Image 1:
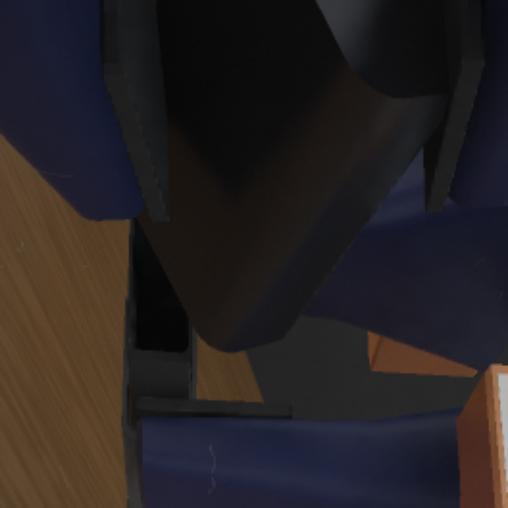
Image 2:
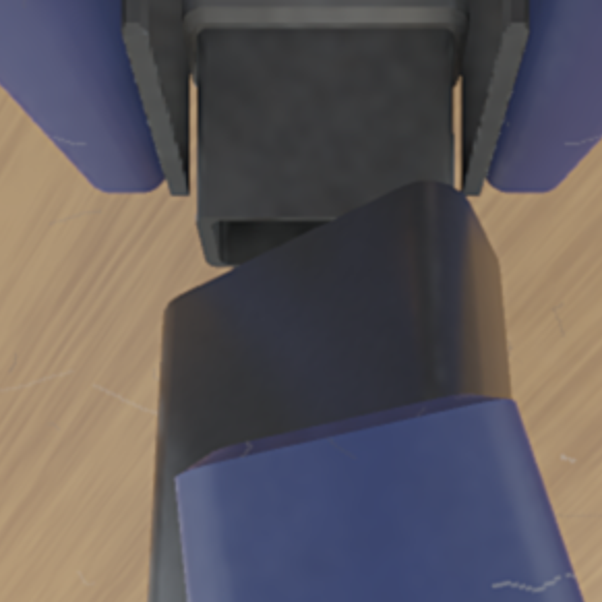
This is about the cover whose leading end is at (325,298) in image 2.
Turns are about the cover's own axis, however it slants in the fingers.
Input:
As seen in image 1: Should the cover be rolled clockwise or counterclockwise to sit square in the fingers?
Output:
clockwise
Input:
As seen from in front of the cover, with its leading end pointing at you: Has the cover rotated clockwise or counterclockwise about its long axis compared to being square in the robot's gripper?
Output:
clockwise
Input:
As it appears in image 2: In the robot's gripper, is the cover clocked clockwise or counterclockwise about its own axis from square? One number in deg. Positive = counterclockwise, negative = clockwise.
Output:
29
